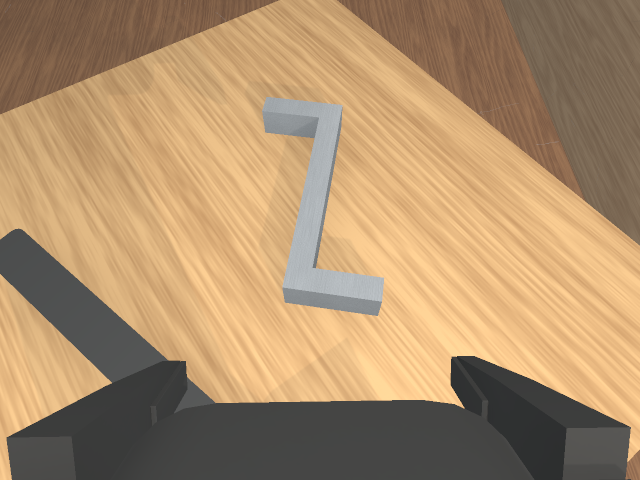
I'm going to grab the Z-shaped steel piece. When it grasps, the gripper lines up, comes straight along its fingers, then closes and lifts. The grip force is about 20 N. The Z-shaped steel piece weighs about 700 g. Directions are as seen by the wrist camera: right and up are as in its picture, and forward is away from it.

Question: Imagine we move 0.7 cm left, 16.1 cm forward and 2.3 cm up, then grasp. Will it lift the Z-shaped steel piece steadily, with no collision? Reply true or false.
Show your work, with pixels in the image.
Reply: Open fingertips: (249, 265) and (368, 263)
Their height above the table: 1.1 cm
Way in: a finger hits the Z-shaped steel piece at (373, 276).
Answer: false

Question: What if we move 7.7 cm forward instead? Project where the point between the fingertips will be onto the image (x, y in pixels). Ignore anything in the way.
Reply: (319, 324)

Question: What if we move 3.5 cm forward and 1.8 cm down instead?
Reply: (319, 395)

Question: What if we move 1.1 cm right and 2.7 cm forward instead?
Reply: (350, 350)

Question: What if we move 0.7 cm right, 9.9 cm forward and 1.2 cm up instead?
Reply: (334, 292)

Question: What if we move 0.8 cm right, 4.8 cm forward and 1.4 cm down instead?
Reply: (339, 372)

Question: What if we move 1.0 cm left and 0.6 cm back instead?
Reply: (283, 378)

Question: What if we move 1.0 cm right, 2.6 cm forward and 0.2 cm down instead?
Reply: (347, 356)
